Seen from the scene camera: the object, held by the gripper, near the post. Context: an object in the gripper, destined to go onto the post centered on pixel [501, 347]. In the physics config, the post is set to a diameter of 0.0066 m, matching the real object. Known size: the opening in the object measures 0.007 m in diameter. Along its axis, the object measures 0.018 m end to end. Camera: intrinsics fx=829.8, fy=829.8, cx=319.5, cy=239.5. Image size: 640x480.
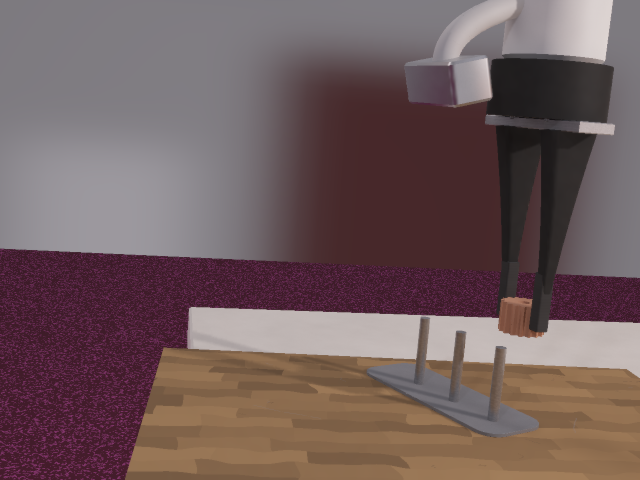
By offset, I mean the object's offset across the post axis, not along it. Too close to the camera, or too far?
Too far.
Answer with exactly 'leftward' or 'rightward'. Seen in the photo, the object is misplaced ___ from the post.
rightward
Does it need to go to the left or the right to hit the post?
left
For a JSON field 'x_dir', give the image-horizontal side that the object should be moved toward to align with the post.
left
